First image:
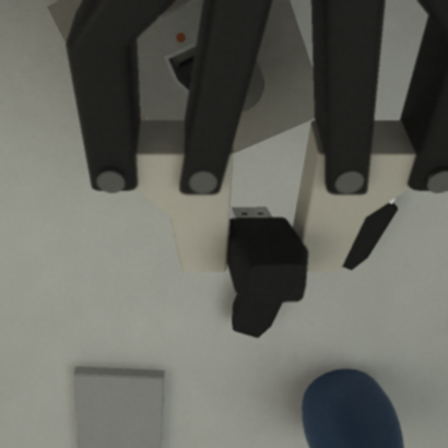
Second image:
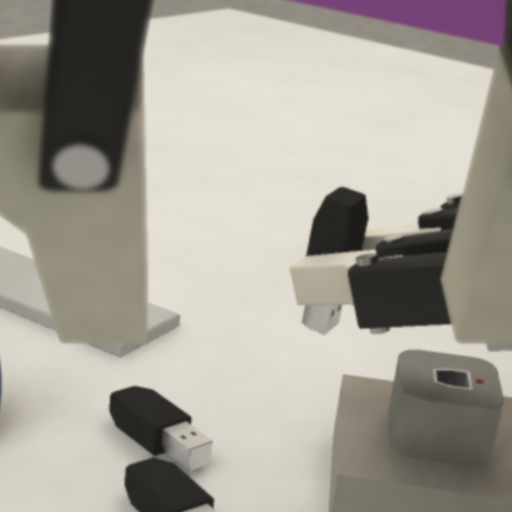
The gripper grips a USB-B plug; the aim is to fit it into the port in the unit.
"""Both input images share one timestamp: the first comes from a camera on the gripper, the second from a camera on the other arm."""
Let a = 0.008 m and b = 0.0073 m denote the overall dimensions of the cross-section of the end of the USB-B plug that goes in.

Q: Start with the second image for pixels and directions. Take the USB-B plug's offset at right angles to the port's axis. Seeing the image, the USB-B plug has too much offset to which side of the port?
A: The left

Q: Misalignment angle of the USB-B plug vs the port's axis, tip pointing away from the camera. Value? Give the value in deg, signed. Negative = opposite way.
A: 4.4

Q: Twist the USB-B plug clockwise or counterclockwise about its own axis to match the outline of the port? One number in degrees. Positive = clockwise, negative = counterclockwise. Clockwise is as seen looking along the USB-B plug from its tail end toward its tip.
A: -24.0

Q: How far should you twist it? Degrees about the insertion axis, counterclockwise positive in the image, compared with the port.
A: +24.0
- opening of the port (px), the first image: (193, 67)
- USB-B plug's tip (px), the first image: (248, 221)
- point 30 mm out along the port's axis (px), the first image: (193, 91)
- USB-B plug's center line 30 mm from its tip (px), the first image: (271, 271)
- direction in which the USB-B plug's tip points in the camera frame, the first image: [-0.05, -0.38, 0.93]
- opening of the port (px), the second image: (452, 378)
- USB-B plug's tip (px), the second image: (319, 324)
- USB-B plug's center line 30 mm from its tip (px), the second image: (341, 217)
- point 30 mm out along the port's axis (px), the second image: (475, 268)
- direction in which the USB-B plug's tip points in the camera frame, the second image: [-0.11, 0.85, 0.52]
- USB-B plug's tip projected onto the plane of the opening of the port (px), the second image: (314, 356)
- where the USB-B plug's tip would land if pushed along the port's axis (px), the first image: (245, 208)

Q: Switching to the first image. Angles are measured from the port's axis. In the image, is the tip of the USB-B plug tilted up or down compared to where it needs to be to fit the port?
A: down

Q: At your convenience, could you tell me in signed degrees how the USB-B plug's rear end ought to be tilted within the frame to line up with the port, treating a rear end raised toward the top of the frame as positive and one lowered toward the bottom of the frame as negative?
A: -4.6°
